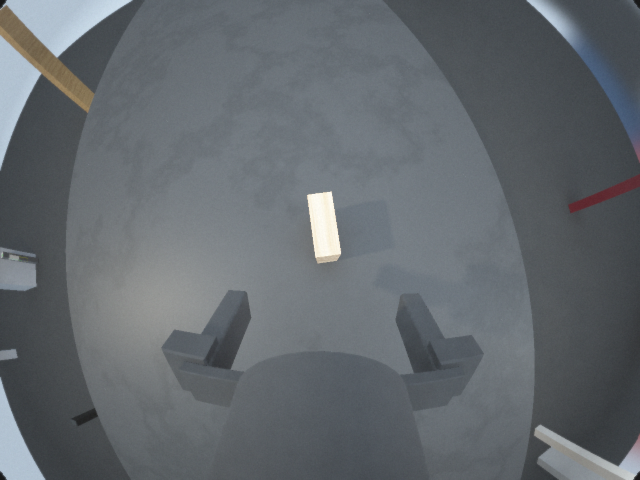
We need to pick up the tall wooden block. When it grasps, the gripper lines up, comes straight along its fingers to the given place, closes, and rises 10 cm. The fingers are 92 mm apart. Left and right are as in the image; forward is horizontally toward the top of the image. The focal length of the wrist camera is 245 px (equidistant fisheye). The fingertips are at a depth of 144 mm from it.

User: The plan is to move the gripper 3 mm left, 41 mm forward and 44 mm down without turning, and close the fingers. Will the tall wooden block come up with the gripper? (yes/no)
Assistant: no

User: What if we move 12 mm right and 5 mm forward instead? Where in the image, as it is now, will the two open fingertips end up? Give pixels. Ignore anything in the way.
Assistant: (267, 298) and (414, 299)

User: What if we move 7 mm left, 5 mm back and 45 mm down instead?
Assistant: (257, 306) and (372, 309)

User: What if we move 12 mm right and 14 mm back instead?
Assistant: (268, 327) and (415, 327)

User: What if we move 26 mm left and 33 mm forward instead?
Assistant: (213, 253) and (356, 256)
